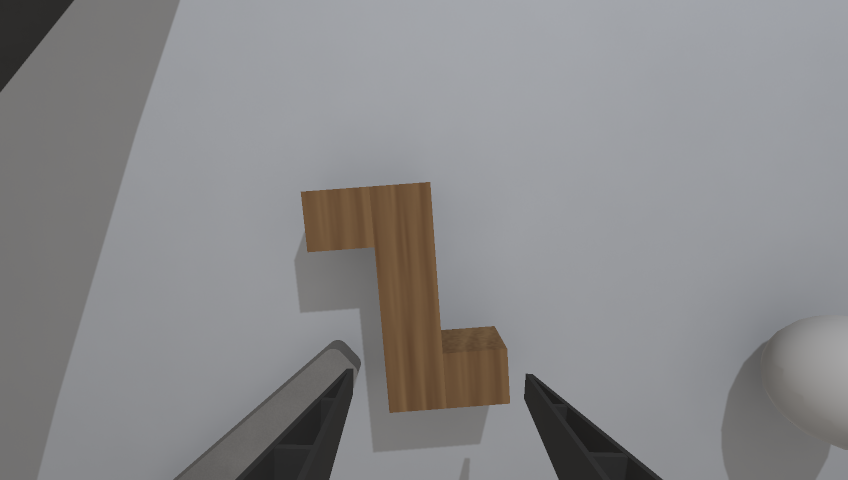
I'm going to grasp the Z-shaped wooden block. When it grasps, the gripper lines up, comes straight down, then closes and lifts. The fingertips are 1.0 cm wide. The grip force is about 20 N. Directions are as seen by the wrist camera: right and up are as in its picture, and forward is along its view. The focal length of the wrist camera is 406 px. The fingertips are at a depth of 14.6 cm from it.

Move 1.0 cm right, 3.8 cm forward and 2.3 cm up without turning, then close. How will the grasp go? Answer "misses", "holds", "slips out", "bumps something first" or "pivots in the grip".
bumps something first

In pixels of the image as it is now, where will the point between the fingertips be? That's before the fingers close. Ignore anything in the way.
(458, 304)
